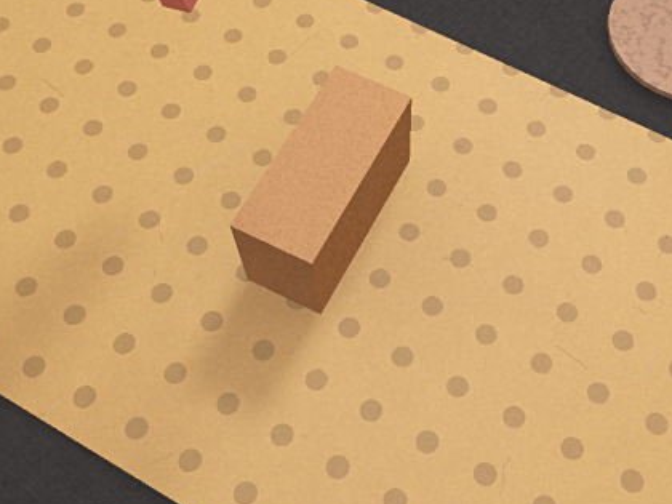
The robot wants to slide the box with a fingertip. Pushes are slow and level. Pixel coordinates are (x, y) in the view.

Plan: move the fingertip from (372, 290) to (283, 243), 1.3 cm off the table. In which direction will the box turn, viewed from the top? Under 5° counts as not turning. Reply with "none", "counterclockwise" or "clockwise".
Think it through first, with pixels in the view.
In the view, it goes mostly left.
The center of mass is at (328, 189). Projected to the push's height, it's at (330, 205).
The push's line passes below the center of mass.
Pushing left, below the center of mass, turns it clockwise.
Answer: clockwise
